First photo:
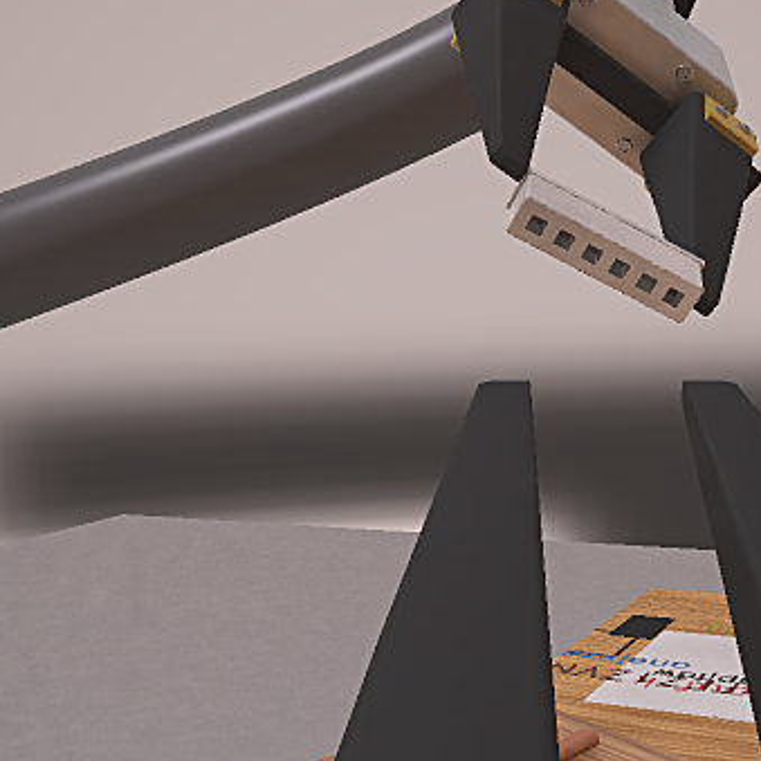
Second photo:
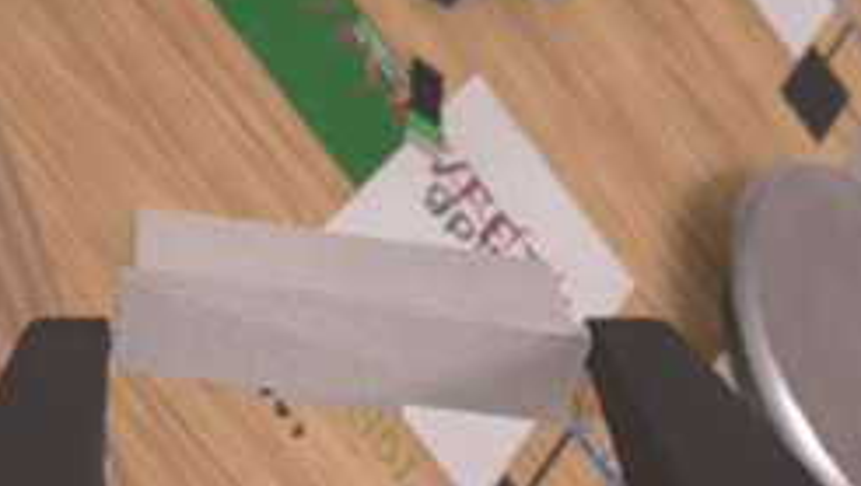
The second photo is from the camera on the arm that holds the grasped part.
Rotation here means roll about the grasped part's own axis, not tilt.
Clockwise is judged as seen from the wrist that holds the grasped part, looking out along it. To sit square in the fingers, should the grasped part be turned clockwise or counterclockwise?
counterclockwise
